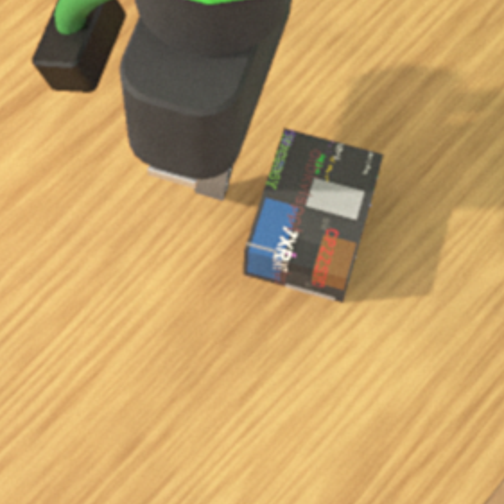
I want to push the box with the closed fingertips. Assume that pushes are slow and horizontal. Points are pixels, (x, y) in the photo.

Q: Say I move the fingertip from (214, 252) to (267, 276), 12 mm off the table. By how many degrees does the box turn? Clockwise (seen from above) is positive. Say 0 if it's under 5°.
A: -22
